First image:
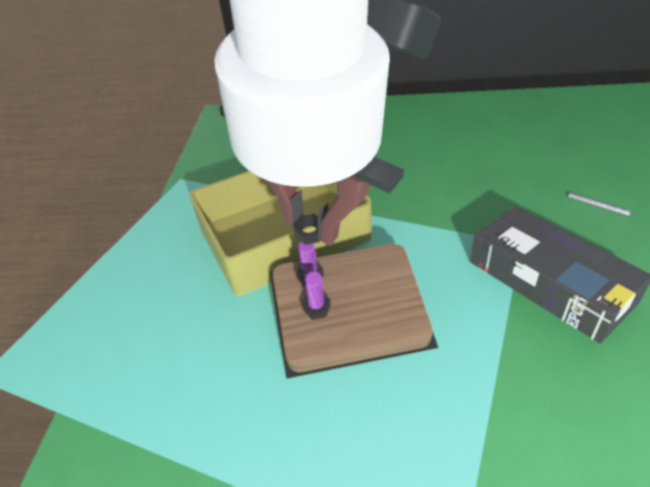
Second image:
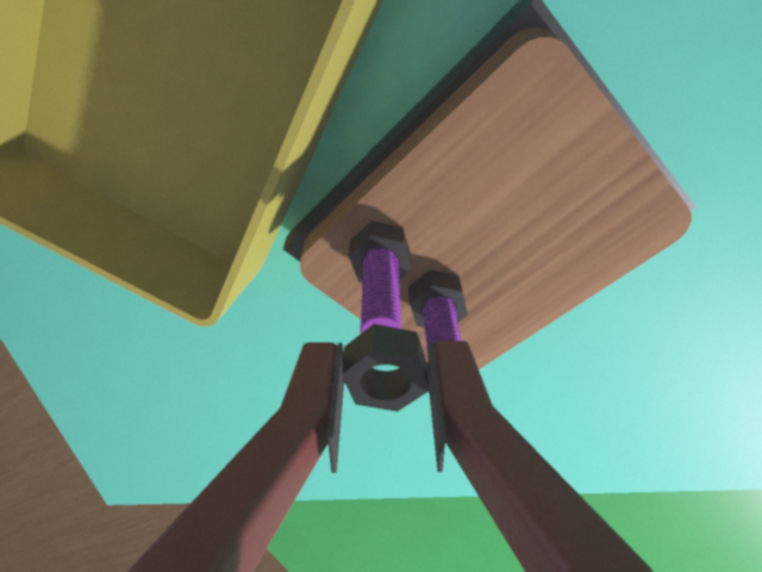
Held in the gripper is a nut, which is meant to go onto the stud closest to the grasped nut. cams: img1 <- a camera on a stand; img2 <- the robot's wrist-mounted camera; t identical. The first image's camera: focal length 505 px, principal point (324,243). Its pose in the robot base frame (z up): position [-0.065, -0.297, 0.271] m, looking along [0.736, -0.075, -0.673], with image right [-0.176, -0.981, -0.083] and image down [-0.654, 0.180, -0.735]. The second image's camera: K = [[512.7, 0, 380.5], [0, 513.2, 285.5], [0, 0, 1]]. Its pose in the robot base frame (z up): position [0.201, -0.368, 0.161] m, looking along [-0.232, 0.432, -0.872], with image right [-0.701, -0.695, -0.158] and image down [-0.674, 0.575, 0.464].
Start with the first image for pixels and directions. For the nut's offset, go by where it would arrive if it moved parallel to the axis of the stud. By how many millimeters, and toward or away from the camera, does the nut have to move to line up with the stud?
1.5 mm toward the camera.
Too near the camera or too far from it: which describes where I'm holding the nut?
Too far from it.
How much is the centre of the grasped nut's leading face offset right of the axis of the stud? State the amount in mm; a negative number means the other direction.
2.9
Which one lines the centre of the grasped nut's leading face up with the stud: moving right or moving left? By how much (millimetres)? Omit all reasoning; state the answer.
2.9 mm left
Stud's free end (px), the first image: (306,245)
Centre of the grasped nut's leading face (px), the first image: (309,233)
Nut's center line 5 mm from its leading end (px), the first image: (309,228)
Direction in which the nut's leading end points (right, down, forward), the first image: [0.05, 0.58, 0.82]
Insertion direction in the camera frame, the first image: [0.04, 0.57, 0.82]
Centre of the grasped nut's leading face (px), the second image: (385,353)
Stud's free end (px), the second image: (380,332)
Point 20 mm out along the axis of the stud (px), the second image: (380,399)
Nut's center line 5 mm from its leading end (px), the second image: (385,370)
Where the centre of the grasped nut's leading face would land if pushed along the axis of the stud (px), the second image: (385,323)
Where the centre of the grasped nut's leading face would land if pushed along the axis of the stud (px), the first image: (310,243)
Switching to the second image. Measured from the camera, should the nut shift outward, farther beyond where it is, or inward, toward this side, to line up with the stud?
Outward
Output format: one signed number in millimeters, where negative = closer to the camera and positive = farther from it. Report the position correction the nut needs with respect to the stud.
3.1
